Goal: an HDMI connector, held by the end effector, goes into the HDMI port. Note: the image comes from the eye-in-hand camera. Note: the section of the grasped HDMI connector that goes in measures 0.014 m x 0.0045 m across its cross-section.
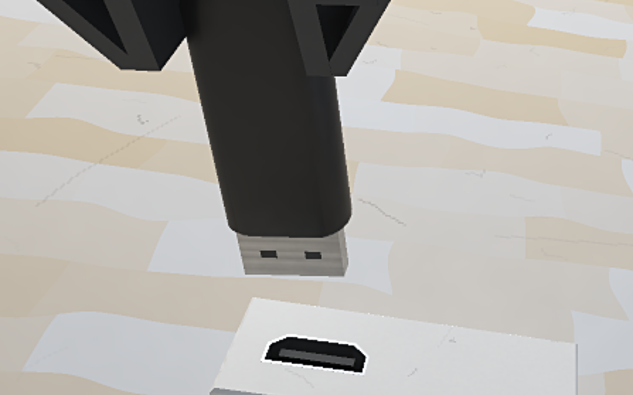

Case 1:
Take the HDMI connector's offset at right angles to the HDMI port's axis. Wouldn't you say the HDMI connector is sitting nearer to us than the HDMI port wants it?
No

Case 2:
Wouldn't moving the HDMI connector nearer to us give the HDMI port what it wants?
Yes

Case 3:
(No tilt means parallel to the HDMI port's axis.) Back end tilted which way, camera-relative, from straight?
Toward the camera.

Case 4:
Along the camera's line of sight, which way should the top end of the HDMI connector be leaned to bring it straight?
Away from the camera

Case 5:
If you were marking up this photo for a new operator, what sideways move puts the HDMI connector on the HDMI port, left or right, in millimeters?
Right, 3.7 mm

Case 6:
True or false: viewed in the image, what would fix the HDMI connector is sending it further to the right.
True

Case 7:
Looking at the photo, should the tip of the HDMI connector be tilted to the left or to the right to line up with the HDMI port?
To the left.
